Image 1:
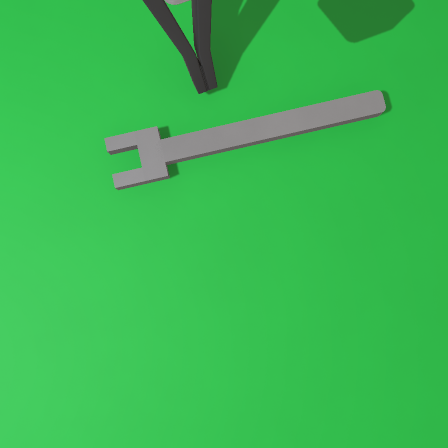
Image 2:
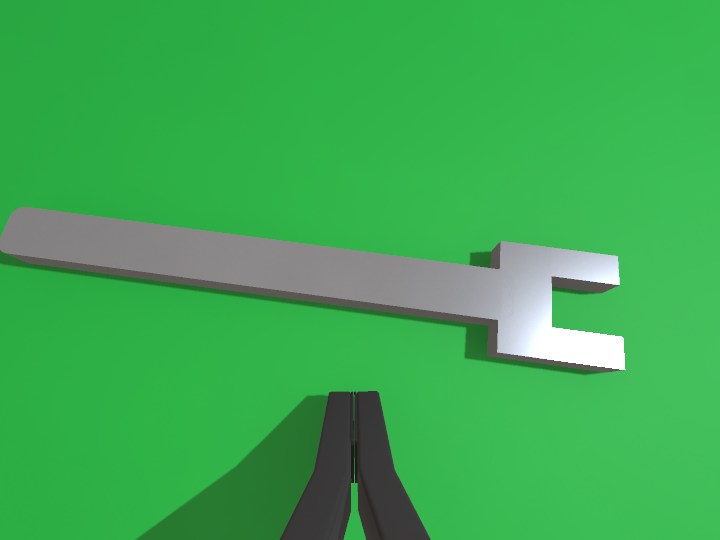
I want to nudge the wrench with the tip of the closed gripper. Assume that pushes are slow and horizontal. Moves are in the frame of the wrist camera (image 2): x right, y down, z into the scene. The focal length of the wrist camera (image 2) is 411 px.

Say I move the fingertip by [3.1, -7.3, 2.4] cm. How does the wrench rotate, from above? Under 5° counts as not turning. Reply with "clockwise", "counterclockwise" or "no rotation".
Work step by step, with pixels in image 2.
The push goes from [354, 411] to [439, 190].
In image 2, it goes mostly up.
The center of mass is at [335, 276].
The push's line passes right of the center of mass.
Pushing up, right of the center of mass, turns it counterclockwise.
Answer: counterclockwise
